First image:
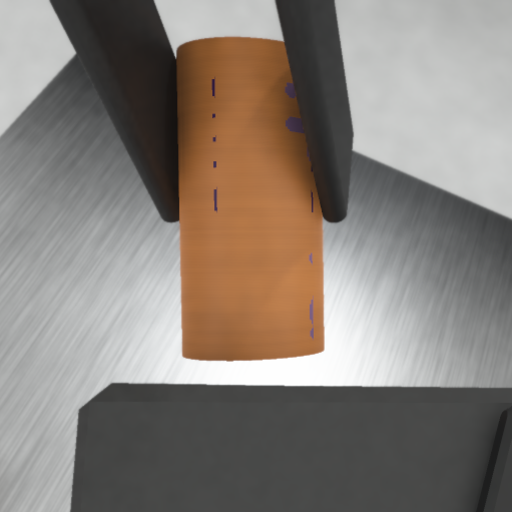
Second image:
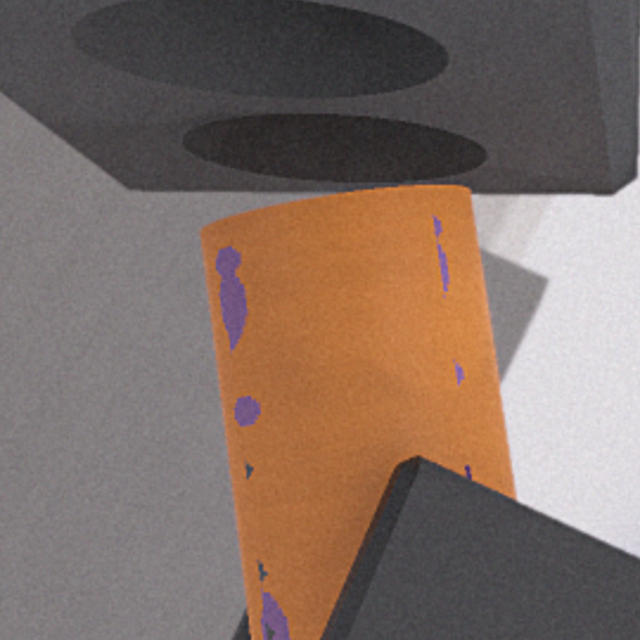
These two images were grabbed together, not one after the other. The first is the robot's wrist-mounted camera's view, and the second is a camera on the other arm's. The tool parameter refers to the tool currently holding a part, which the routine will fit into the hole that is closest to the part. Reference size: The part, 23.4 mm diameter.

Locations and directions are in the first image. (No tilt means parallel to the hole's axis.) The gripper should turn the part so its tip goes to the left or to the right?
So the tip goes to the left.

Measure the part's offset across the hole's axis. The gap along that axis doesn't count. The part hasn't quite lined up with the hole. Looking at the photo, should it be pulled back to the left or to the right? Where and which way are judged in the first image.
It should be pulled back to the left.

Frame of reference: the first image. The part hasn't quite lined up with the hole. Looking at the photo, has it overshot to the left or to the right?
It has overshot to the right.

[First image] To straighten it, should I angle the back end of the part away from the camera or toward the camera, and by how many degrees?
Away from the camera, 11 degrees

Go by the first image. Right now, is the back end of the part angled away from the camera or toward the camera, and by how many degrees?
Toward the camera, 11 degrees
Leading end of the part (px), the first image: (255, 352)
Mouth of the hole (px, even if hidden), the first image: (224, 391)
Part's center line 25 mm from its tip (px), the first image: (252, 205)
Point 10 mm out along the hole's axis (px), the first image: (227, 332)
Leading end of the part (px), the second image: (337, 212)
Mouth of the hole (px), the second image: (337, 150)
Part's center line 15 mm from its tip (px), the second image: (361, 382)
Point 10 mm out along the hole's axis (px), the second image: (330, 259)
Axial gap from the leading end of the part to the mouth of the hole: 7 mm
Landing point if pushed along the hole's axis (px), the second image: (342, 139)
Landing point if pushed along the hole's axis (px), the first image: (253, 391)

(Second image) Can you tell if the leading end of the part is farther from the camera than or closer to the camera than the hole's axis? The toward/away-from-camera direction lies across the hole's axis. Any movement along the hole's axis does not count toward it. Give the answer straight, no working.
Closer

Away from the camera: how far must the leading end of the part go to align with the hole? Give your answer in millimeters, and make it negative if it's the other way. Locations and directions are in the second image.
5
